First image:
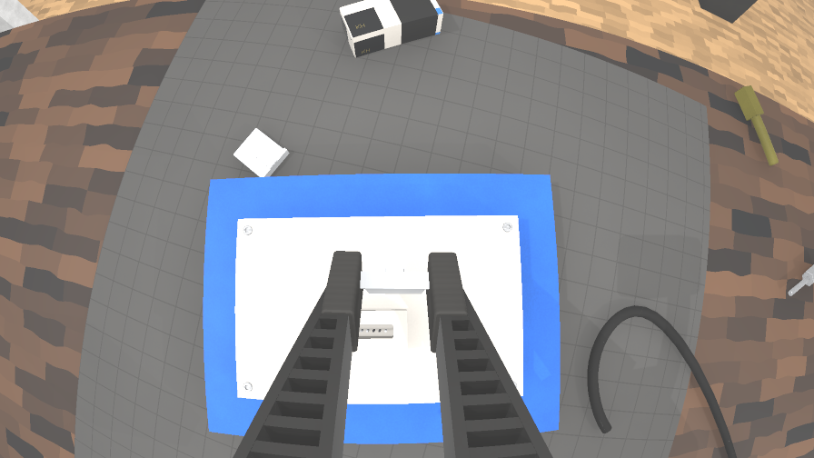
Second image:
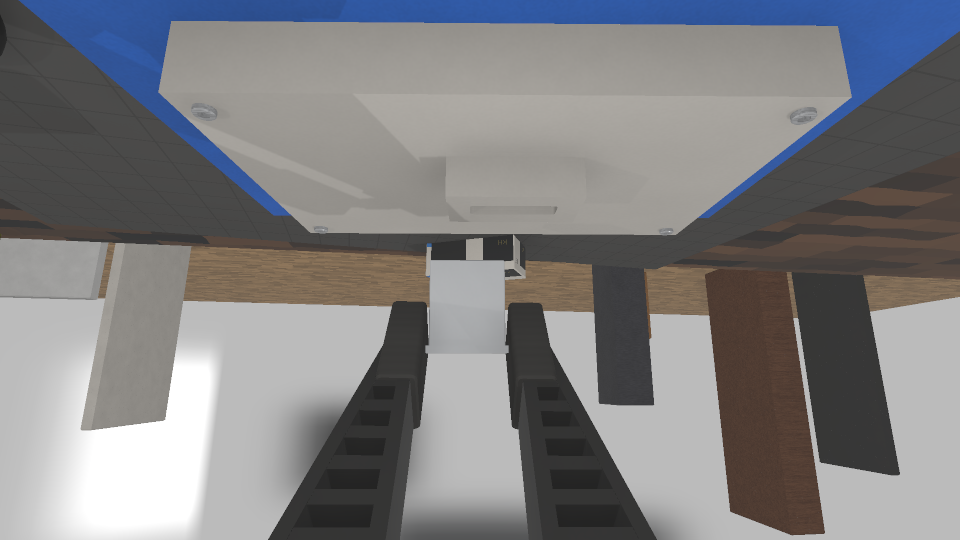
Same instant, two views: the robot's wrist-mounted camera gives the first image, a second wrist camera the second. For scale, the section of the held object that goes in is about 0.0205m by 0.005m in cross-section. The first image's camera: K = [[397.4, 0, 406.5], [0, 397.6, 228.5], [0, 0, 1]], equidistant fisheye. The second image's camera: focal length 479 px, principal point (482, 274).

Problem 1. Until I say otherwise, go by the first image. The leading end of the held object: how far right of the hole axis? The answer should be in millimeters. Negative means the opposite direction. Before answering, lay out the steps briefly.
Leading end at (395, 287), hole at (366, 331)
Gap along the axis ≈ 8.5 mm
Pushed straight in, it lands at (395, 288)
Its miss has a component of 28.3 px right
Scale that way ≈ 2.48 px/mm
Offset = 28.3 / 2.48 = 11.4 mm
Final answer: 11.4
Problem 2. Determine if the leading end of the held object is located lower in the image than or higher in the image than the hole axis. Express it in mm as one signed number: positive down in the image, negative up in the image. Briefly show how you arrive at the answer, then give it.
Leading end at (395, 287), hole at (366, 331)
Gap along the axis ≈ 8.5 mm
Pushed straight in, it lands at (395, 288)
Its miss has a component of 43.9 px up in the image
Scale that way ≈ 2.47 px/mm
Offset = 43.9 / 2.47 = 17.8 mm
Final answer: -17.8
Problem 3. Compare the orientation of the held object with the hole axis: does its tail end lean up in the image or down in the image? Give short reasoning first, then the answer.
Leading end at (395, 287)
20 mm back along its center line: (394, 281)
If it were straight, that would be at (395, 285)
The difference has a component of 3.7 px up in the image
At about 2.99 px/mm, that's 3.7 / 2.99 = 1.2 mm
Its tail end leans asin(1.2 / 20) = 3° that way, so its leading end points down in the image
Final answer: Up
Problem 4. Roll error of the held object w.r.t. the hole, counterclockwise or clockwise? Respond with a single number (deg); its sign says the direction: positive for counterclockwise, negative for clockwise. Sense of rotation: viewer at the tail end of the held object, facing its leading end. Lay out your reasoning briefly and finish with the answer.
Across its leading end, its midline runs from (368, 287) to (422, 287)
Matched to the hole, that would run from (368, 287) to (422, 286)
So it's rolled about 1° clockwise
Final answer: -1
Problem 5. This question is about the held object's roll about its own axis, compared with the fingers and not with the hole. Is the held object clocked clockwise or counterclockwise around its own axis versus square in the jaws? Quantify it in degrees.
0°
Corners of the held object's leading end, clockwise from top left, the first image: (368, 280), (422, 281), (422, 294), (368, 293)
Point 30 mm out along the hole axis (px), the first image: (360, 338)
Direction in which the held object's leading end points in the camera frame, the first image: [-0.02, 0.24, 0.97]
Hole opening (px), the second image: (513, 210)
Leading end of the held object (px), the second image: (467, 261)
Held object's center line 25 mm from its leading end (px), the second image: (467, 352)
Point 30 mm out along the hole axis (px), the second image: (514, 331)
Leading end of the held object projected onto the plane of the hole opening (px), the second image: (467, 232)
